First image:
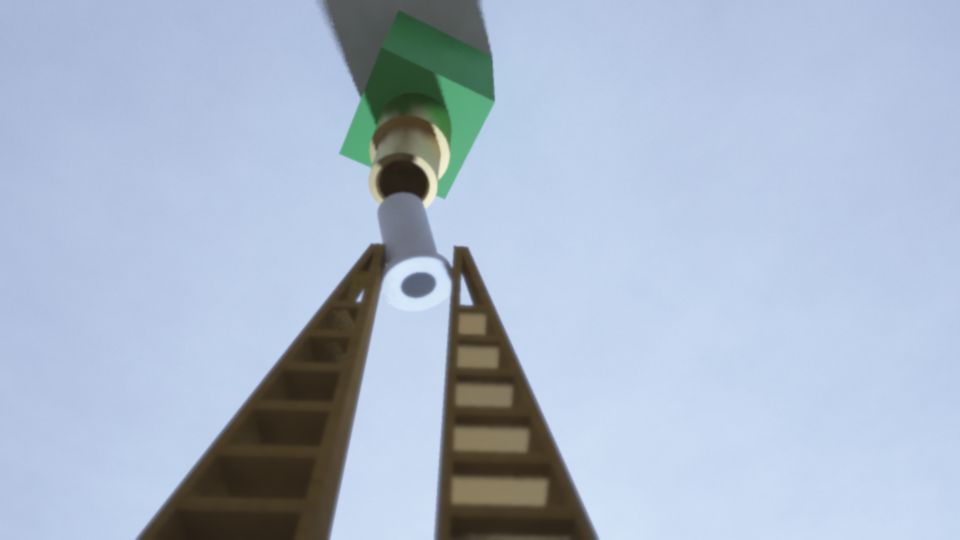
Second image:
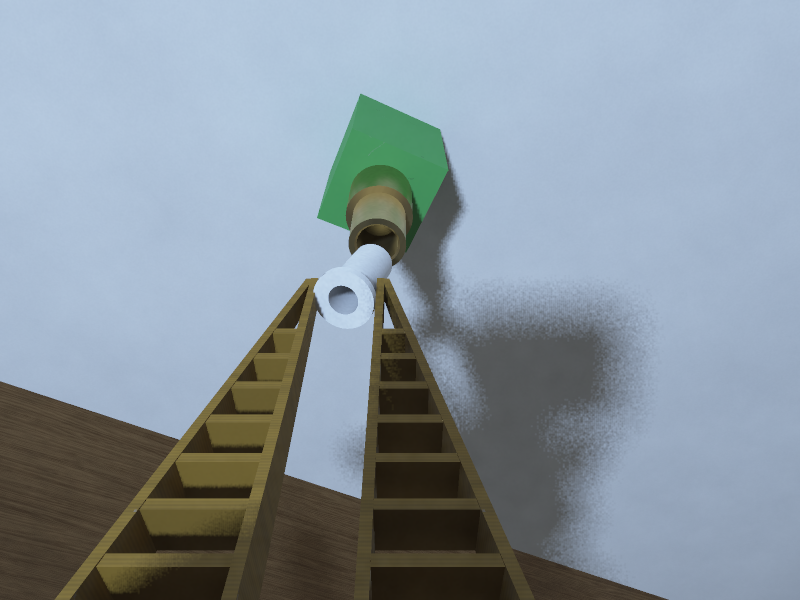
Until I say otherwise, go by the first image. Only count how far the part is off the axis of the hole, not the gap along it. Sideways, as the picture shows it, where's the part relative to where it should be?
Too far right
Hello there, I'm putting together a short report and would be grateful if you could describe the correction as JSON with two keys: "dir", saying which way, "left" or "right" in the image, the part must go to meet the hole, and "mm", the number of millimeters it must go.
{"dir": "left", "mm": 0.9}
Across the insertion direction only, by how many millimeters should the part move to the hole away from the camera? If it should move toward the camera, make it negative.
-0.6 mm
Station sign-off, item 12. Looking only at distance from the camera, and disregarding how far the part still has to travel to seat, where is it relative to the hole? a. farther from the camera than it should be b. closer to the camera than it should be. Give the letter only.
a
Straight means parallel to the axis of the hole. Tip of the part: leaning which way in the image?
Left
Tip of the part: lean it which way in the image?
Right
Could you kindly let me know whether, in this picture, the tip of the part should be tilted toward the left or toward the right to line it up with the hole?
The tip should be tilted toward the right.
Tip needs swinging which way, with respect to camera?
Away from the camera.
